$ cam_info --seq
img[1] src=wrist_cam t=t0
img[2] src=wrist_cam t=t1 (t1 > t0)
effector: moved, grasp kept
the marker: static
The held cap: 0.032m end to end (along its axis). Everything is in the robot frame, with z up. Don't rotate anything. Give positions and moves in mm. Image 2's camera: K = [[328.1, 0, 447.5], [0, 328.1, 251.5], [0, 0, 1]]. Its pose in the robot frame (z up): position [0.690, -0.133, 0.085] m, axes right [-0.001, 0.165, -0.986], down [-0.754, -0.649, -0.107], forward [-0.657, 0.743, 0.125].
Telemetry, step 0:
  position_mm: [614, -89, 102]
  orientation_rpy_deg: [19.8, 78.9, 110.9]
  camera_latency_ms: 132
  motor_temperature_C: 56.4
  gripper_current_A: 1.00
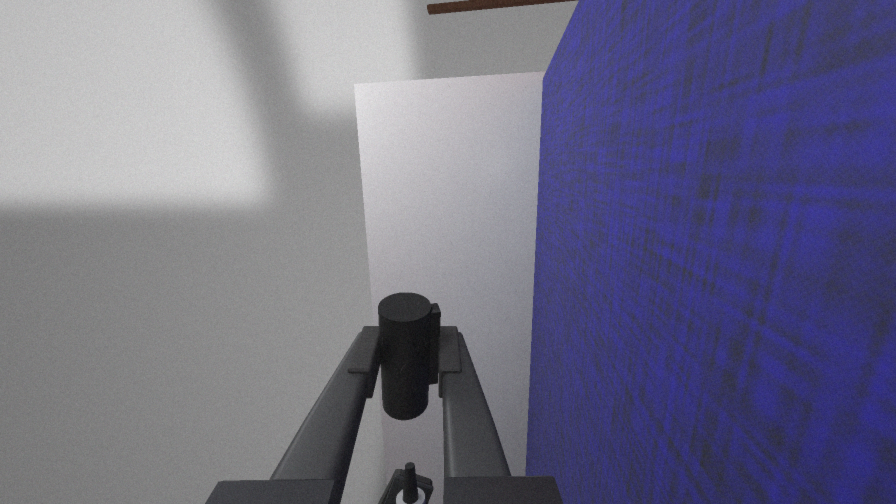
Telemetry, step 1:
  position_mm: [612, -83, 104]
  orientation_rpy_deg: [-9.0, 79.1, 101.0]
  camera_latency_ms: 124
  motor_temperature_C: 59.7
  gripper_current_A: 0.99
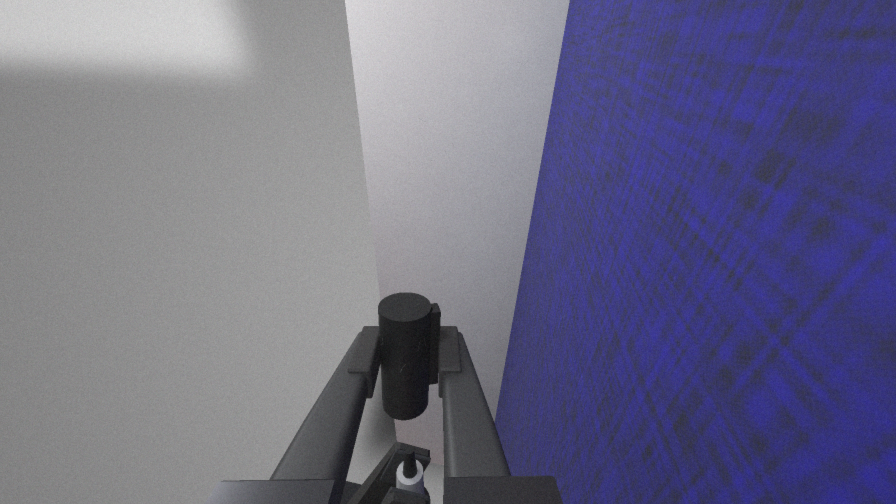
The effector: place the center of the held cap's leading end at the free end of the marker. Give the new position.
[595, -90, 102]
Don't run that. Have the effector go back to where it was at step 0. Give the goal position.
[614, -89, 102]
